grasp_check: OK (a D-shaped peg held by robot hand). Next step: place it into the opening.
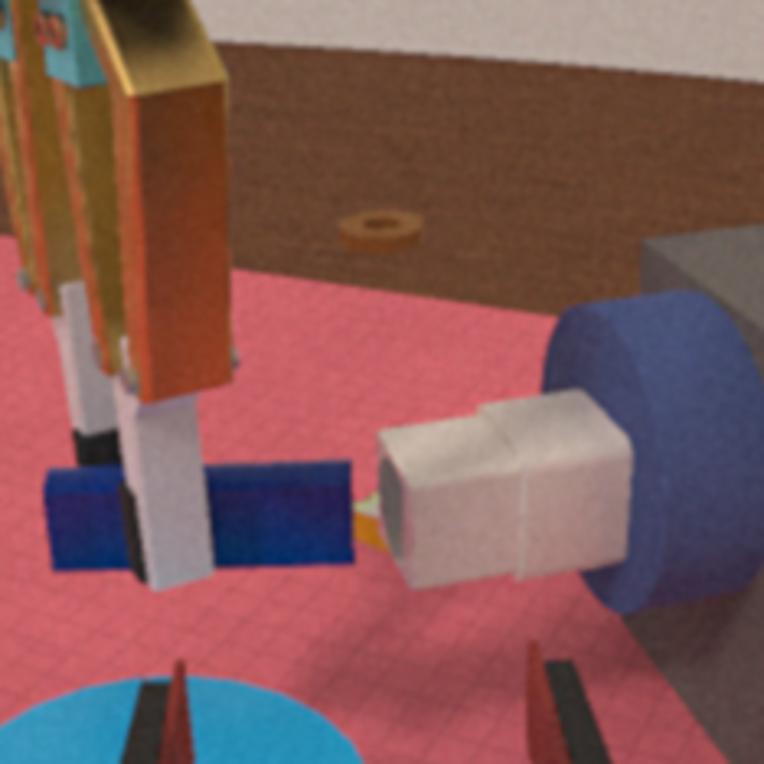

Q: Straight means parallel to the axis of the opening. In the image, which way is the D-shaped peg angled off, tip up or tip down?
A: Tip down

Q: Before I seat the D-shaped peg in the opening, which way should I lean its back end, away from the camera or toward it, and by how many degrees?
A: Toward the camera, by 11 degrees.

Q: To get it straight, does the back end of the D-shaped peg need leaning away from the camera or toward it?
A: Toward the camera

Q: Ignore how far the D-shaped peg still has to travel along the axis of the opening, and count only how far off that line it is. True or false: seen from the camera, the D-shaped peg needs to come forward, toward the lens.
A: False

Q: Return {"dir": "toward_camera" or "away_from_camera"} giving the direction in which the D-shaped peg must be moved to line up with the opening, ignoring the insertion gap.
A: {"dir": "away_from_camera"}

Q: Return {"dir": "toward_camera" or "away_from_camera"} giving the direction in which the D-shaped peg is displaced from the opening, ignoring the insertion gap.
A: {"dir": "toward_camera"}
